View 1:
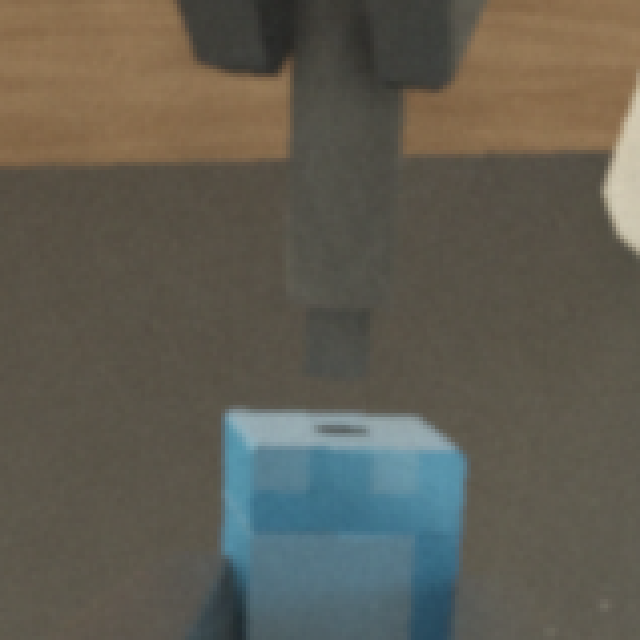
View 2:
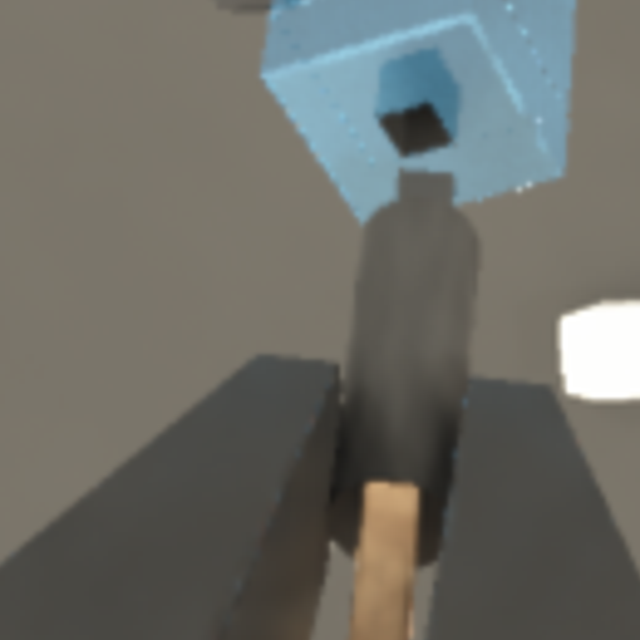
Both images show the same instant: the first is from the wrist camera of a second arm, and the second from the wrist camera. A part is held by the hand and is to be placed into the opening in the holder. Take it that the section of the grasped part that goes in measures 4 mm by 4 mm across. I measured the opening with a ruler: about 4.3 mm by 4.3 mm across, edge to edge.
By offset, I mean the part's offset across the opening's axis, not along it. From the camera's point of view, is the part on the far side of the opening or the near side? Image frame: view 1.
The far side
